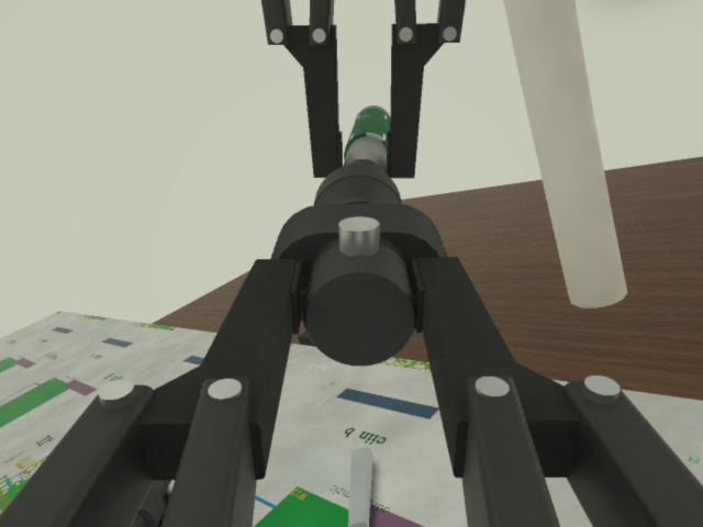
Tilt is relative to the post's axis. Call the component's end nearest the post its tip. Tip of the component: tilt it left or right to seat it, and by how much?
Right by 3.7°
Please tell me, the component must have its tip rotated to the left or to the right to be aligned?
To the right.
